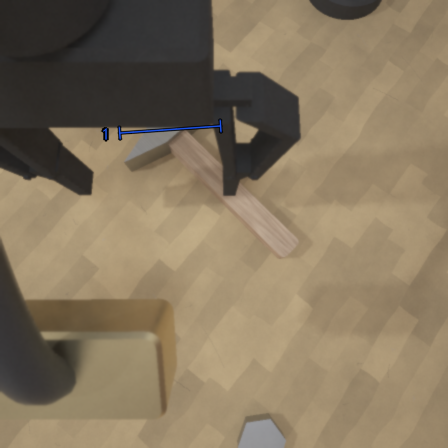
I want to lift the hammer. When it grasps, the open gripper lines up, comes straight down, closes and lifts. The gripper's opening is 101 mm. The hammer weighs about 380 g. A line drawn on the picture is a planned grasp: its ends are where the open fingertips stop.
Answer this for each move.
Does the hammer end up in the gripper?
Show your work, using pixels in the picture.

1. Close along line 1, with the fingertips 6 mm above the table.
Open fingertips: [119, 133] and [220, 126]
Way in: clear.
The fingers overlap it by 18 mm from their tips.
Width at the pads: 46 mm
Once gripped, the pads press on it about 30° from head-on.
Weight: about 380 g
Center of mass: [177, 135], 10 mm horizontally from the middle of where it's gripped
The pads can hold that.
Answer: Yes.
